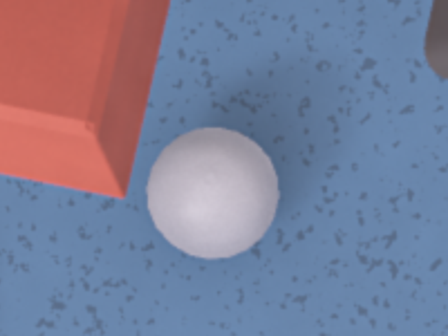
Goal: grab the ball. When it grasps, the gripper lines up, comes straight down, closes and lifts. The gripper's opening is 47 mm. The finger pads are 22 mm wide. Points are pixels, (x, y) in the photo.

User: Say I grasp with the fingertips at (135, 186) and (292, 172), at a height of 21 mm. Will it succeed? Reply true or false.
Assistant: true
